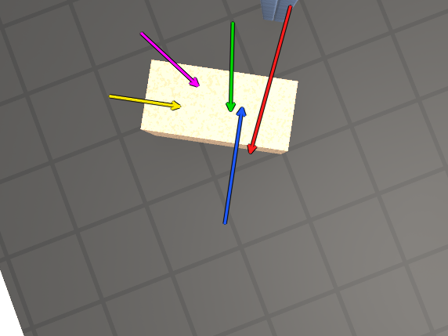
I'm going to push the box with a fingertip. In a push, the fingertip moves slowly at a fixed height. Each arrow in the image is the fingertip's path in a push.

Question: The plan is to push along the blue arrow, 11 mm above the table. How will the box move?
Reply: It slides, and turns counterclockwise by about 25° (seen from above).

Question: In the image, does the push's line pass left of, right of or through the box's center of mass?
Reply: Right of it

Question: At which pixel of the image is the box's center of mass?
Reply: (221, 110)

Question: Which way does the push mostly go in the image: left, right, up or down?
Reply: up

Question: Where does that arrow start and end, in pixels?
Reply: From (224, 223) to (242, 108)
